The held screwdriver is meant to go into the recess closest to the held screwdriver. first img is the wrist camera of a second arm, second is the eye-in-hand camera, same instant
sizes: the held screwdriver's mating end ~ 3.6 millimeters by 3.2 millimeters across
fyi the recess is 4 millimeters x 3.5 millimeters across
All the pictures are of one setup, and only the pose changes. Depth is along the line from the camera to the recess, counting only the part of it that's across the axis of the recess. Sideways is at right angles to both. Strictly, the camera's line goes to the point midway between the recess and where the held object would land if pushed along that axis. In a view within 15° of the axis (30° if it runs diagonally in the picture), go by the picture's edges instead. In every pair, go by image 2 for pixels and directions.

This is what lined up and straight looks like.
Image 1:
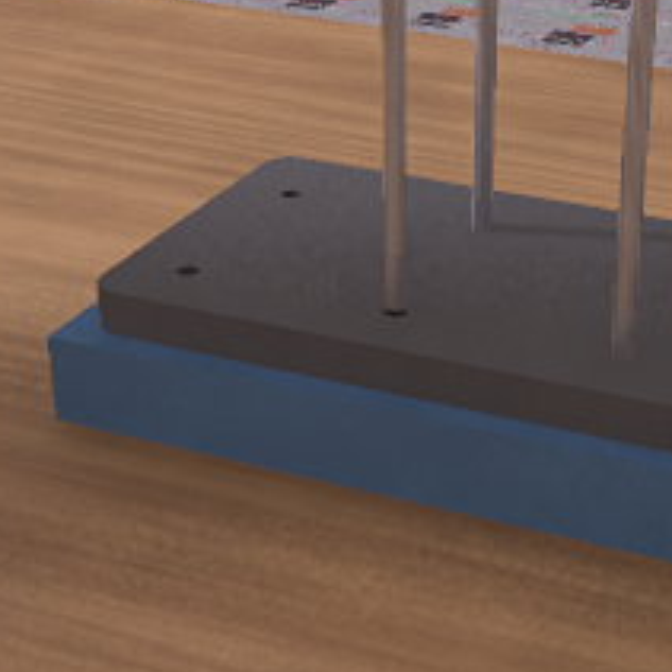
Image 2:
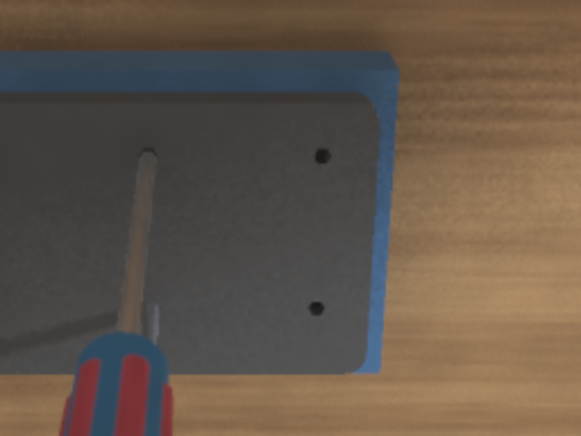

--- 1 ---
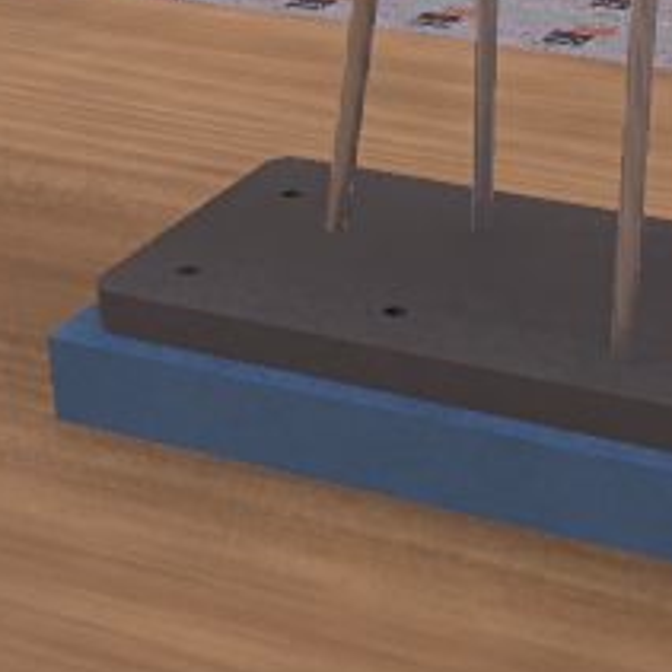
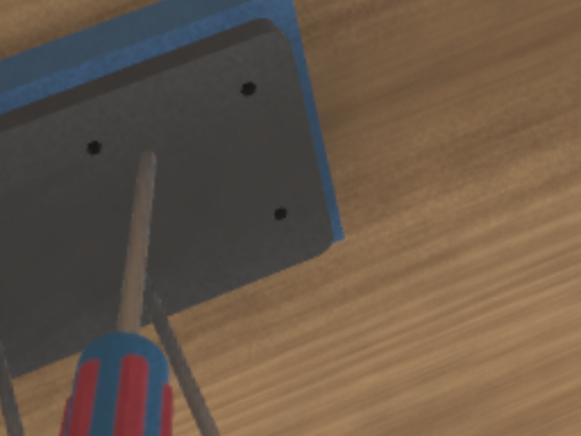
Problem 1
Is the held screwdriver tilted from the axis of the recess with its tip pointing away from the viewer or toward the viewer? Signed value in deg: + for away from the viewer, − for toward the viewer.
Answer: 16
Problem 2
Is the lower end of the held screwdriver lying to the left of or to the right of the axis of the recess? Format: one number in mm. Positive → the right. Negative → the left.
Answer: 9.8
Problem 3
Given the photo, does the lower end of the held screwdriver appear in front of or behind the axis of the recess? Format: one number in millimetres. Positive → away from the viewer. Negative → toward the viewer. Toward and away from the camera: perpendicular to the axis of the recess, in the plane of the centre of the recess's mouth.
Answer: 0.0
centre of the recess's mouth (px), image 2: x=94, y=148
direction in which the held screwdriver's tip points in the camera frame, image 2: [0.00, -0.36, 0.93]

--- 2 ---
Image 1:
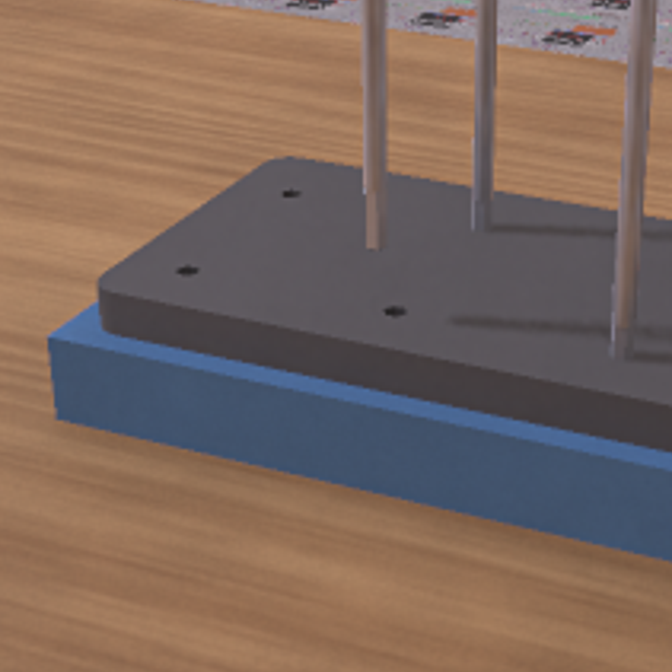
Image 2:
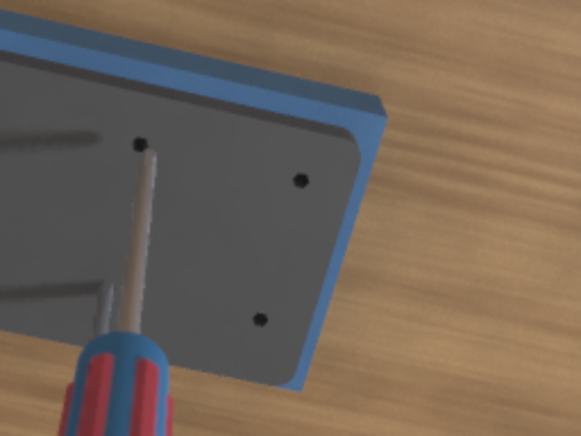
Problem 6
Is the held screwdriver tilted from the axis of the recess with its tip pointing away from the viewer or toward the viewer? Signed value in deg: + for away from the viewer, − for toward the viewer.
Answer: 0
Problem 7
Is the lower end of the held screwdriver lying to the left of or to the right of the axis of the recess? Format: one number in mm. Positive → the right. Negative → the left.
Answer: 2.2
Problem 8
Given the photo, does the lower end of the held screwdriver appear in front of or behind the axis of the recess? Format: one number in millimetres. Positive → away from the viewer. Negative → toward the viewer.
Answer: -2.4
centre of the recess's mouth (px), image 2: x=139, y=144
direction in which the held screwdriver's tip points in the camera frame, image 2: [0.00, -0.37, 0.93]

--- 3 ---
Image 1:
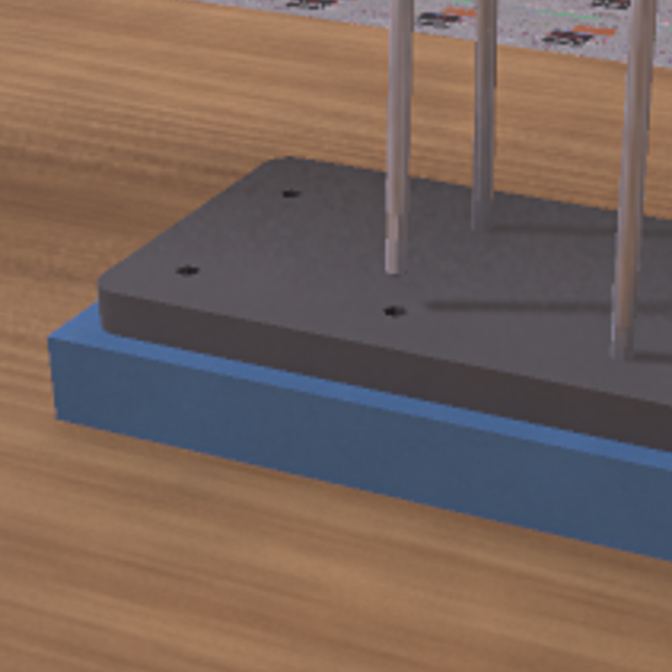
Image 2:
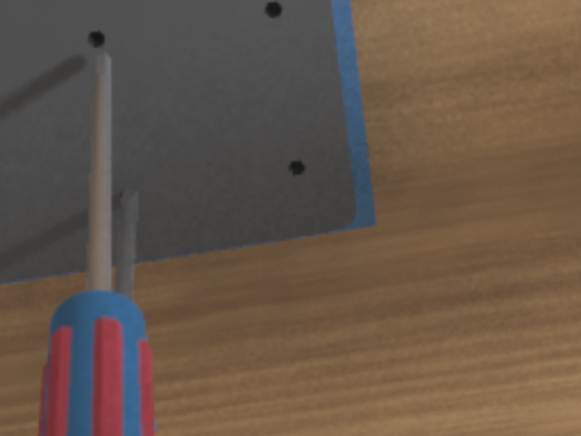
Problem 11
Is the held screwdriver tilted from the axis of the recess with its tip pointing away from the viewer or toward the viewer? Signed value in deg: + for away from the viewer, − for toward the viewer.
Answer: -6
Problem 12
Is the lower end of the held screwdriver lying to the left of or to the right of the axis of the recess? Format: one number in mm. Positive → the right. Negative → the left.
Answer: 2.0
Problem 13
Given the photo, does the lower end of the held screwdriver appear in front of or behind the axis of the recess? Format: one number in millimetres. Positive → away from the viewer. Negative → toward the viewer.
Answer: 2.1
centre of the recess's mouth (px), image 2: x=96, y=39
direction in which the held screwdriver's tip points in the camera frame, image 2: [-0.06, -0.52, 0.85]
